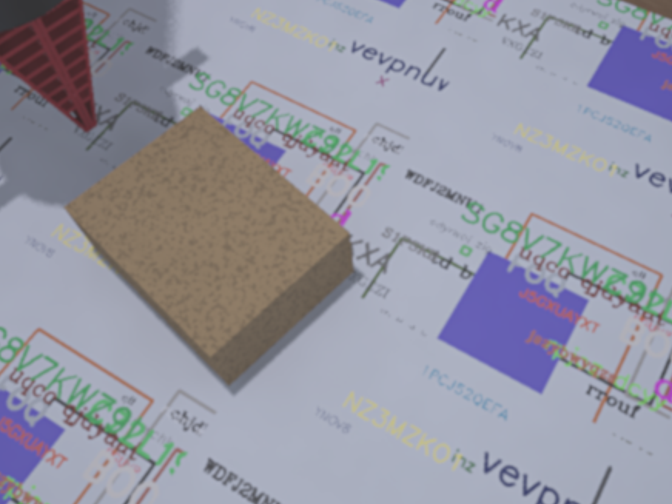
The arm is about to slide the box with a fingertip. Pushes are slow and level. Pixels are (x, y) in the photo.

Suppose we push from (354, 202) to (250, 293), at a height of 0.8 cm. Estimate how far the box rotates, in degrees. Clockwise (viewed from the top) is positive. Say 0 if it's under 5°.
34
